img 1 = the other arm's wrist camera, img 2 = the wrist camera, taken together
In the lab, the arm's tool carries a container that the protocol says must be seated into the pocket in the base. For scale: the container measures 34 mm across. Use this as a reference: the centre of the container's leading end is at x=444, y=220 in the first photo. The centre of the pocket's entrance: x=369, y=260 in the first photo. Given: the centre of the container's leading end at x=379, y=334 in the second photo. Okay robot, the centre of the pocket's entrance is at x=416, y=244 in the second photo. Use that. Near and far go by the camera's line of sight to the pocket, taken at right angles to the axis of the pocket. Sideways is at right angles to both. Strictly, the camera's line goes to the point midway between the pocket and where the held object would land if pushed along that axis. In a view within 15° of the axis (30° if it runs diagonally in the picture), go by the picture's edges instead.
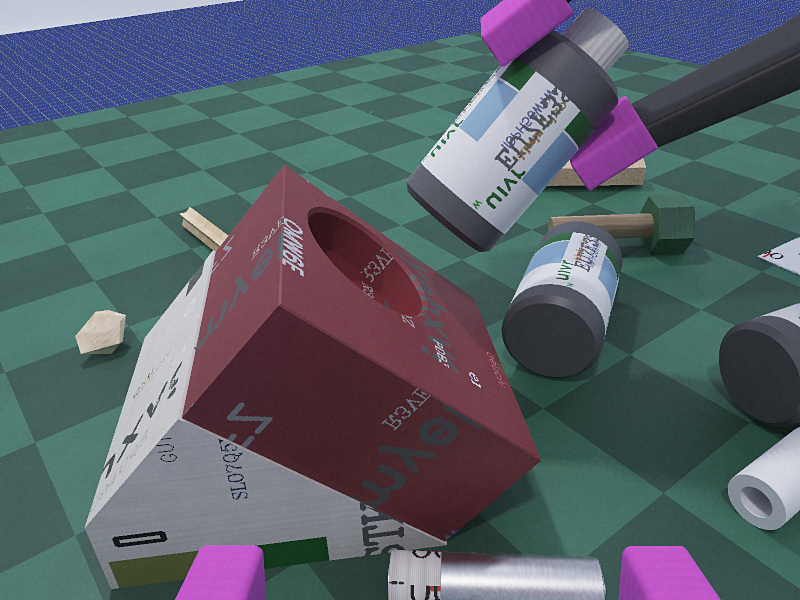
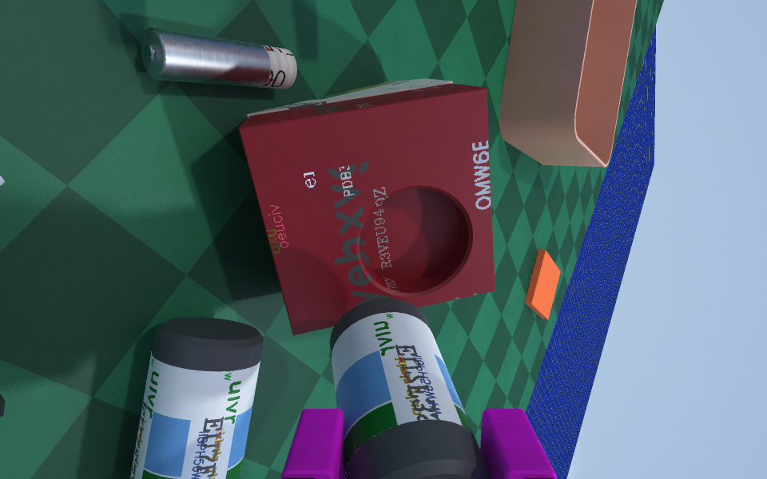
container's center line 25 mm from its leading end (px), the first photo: x=497, y=157
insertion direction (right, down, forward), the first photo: [-0.65, 0.68, 0.34]
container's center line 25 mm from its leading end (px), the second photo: x=393, y=391
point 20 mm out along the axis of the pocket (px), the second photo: x=431, y=267
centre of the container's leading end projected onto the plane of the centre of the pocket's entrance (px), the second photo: x=371, y=311
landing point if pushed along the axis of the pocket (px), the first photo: x=410, y=256
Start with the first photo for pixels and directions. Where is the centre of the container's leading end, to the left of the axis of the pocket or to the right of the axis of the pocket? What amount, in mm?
8 mm right
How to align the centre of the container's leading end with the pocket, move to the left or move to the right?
left
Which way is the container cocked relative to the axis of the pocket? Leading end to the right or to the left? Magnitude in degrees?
3° right
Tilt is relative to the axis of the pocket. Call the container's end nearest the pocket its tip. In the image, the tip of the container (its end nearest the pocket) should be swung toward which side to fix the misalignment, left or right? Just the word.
left
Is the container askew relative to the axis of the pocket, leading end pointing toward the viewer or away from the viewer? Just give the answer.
toward
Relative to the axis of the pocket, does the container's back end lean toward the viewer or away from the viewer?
away
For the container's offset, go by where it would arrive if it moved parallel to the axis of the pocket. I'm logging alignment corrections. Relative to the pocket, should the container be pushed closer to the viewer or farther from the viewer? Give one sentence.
It should be pushed closer to the viewer.
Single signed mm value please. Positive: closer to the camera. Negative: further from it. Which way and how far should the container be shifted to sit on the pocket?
30
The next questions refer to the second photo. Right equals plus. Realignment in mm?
25 mm
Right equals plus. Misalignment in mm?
-25 mm
